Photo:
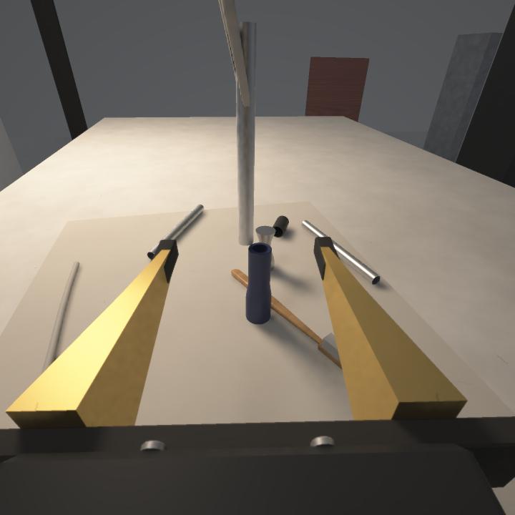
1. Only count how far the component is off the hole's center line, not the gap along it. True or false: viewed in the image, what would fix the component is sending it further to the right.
True

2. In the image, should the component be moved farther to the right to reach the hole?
Yes

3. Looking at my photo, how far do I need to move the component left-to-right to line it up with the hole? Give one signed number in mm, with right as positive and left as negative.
+10.5 mm

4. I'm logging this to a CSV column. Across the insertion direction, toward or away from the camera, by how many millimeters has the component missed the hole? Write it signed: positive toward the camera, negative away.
-3.1

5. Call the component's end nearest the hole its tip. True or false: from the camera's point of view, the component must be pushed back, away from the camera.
False
